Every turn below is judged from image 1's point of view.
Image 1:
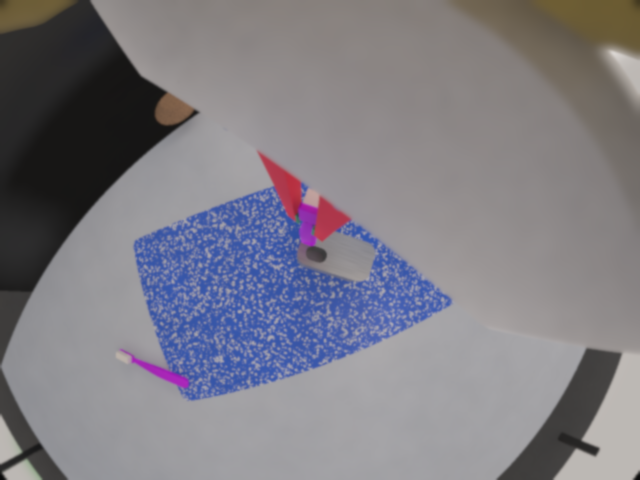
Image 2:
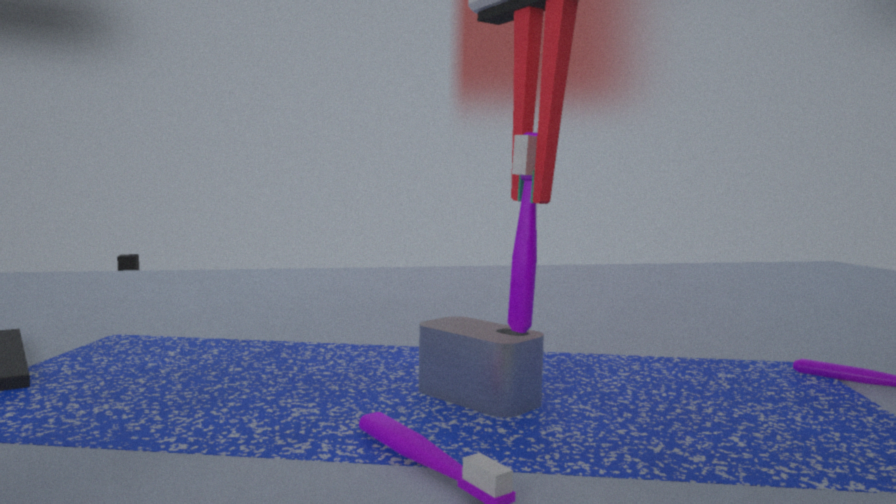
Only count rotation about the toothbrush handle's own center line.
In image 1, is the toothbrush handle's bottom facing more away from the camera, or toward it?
Away
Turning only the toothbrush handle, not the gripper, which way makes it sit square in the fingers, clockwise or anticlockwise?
Clockwise
